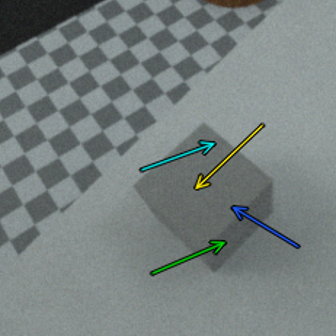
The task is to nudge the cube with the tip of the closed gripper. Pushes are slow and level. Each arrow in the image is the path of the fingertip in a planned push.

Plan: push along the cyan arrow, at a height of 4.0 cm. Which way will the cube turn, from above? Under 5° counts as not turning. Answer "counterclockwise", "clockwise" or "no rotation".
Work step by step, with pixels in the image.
The push goes from (141, 169) to (213, 143).
In the image, it goes mostly right.
The center of mass is at (209, 200). Projected to the push's height, it's at (206, 191).
The push's line passes above the center of mass.
Pushing right, above the center of mass, turns it clockwise.
Answer: clockwise
